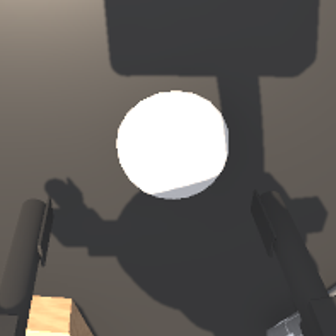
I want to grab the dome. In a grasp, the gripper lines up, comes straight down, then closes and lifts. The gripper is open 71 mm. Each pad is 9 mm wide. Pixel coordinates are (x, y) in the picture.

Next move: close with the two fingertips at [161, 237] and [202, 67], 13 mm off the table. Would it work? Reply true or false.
false
